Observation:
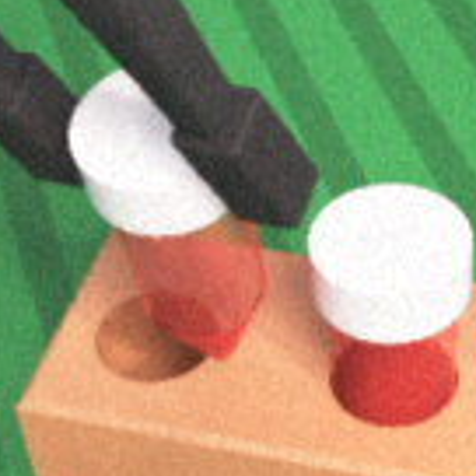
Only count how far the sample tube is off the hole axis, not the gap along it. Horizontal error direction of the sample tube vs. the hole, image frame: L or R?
R
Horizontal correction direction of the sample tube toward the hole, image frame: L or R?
L
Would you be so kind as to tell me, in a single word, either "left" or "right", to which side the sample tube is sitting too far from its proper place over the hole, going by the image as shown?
right
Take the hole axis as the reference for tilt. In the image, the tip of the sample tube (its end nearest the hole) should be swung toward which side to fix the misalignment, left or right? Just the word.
left
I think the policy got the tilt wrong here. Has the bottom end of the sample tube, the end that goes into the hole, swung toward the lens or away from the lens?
away
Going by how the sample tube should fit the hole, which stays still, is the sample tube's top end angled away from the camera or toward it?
The top end is angled 8 degrees toward the camera.
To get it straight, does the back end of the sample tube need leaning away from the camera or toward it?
Away from the camera
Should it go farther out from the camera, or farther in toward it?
Farther out from the camera, 5.7 mm.
